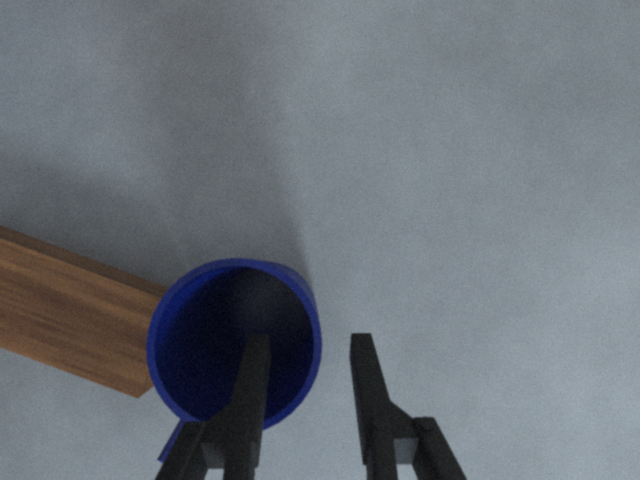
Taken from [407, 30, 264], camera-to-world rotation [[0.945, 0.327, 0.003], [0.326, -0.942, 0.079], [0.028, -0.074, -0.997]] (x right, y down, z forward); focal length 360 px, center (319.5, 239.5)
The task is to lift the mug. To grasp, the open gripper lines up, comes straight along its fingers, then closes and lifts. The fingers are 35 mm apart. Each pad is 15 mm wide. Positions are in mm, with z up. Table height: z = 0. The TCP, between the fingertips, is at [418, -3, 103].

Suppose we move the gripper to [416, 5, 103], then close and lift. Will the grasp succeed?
Yes

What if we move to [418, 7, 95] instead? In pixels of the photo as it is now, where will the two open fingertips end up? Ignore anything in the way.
[278, 323] and [354, 322]

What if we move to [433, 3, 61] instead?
[306, 329] and [369, 329]
